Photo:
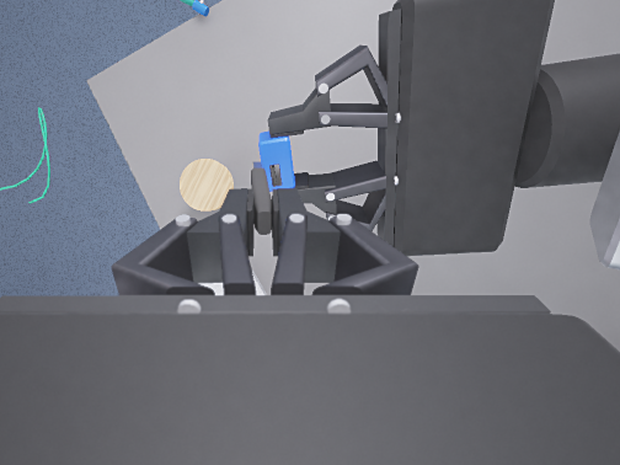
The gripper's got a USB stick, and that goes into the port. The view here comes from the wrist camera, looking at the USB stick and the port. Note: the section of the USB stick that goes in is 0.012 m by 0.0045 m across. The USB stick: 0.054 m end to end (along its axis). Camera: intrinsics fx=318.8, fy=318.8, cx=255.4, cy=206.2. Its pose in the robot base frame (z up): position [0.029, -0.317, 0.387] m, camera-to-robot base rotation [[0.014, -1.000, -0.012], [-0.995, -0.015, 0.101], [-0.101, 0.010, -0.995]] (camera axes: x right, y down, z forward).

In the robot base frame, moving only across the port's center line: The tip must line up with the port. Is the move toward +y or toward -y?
-y
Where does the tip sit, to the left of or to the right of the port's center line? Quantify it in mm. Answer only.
10.2 mm left
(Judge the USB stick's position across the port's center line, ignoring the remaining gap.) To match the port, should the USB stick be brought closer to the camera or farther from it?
Farther
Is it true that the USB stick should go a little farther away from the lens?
Yes
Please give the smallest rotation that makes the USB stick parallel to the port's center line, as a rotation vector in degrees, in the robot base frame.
[-4, 1, -2]
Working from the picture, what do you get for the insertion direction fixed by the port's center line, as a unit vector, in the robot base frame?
[0.44, 0.07, -0.89]
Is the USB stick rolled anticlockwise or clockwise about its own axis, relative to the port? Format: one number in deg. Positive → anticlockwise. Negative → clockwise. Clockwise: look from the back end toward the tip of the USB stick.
-8.4
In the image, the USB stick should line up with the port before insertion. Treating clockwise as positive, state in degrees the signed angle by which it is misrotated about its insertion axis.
+8.4°
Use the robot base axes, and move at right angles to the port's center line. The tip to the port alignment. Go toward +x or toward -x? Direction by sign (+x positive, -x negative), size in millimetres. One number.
-3.1
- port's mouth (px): (275, 175)
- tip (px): (257, 172)
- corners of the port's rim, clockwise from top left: (269, 165), (278, 164), (281, 185), (273, 186)
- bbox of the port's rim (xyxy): [269, 164, 281, 186]
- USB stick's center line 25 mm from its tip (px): (259, 191)
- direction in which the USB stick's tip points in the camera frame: [-0.05, -0.47, 0.88]
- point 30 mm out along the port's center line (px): (278, 198)
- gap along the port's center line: 4.0 mm
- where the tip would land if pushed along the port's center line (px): (257, 169)
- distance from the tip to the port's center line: 10.9 mm
